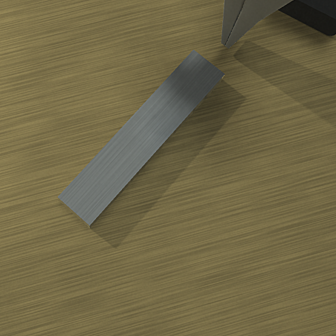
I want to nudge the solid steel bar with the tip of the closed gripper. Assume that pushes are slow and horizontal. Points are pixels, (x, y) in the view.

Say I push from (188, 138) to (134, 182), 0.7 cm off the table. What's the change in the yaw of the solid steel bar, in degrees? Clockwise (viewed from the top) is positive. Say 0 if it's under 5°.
0
